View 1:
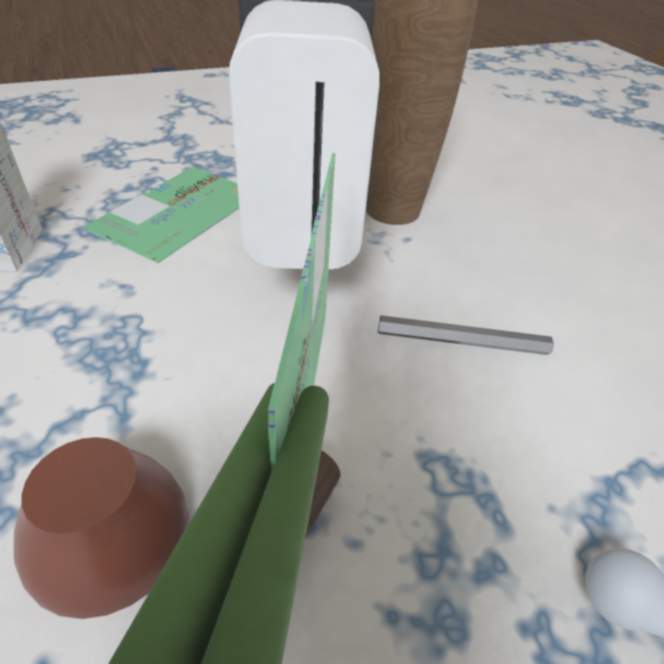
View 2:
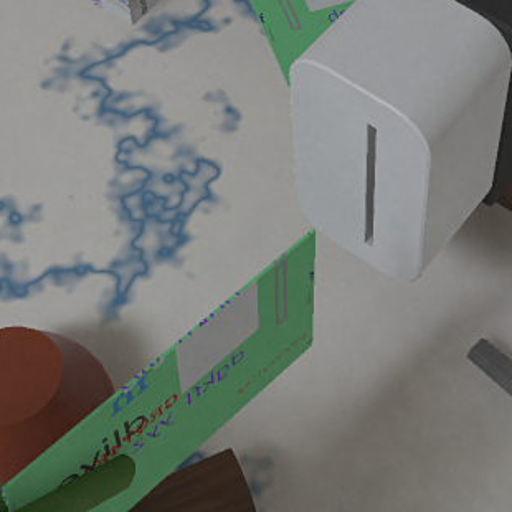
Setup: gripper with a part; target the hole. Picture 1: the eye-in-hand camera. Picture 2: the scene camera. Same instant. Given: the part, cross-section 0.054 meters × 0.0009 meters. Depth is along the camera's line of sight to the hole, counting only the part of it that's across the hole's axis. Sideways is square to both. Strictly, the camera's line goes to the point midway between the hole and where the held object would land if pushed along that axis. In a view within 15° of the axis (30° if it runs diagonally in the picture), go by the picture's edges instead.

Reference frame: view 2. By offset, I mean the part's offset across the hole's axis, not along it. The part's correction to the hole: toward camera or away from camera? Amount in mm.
Toward camera, 5.4 mm.
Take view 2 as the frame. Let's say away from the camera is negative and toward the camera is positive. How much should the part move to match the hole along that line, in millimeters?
+5.4 mm
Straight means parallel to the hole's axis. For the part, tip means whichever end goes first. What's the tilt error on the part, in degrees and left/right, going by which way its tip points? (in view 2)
7.7° right
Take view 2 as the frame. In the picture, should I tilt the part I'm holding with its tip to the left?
Yes
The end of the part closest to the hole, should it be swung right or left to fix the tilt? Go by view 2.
It should be swung left.
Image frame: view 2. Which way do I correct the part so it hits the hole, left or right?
left
